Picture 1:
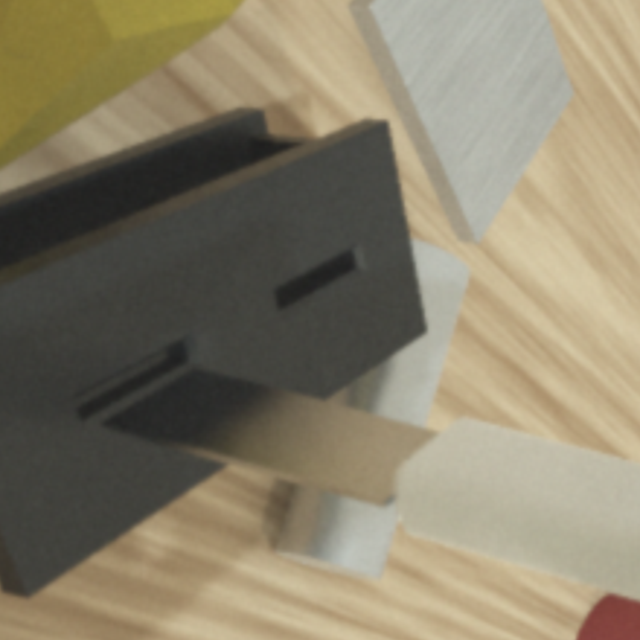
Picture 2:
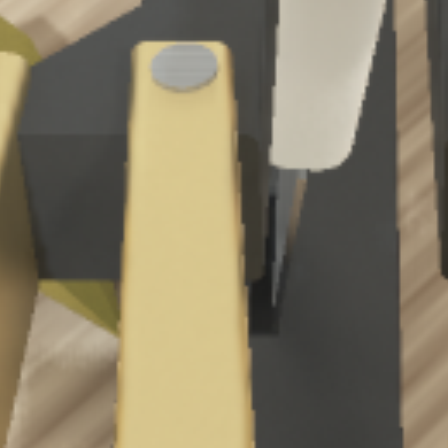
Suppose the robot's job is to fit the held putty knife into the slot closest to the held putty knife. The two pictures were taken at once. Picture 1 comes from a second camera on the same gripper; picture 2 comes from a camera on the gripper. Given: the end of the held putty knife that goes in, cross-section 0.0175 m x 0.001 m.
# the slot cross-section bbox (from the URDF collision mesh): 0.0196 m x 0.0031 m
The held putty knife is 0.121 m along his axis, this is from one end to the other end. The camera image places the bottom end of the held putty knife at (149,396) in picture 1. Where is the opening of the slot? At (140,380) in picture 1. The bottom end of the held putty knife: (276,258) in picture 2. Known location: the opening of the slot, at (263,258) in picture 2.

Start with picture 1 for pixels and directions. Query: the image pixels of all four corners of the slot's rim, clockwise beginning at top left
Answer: (79,400), (189,341), (195,362), (87,422)
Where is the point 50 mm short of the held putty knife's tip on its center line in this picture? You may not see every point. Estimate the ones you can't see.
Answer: (482,487)
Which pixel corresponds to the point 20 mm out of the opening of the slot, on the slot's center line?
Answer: (264,400)
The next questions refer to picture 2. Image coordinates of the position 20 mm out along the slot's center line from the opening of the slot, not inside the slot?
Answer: (256,195)
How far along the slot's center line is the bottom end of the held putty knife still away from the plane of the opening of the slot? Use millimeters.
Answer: 1.3 mm
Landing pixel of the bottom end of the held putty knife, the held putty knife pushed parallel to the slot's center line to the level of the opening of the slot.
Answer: (277,261)
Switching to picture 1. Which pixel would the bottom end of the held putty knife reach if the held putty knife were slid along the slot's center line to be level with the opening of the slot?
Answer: (142,394)
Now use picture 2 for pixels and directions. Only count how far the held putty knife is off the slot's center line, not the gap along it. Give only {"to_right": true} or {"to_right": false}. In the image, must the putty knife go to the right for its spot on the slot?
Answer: {"to_right": false}
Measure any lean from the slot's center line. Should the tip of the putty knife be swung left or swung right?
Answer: It should be swung right.
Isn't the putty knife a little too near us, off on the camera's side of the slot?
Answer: Yes
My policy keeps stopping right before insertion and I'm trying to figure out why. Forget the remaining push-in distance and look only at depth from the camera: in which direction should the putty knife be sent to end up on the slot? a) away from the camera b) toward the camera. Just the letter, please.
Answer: a
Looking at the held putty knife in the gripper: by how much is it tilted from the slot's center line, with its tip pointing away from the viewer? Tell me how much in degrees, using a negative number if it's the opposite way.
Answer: 0
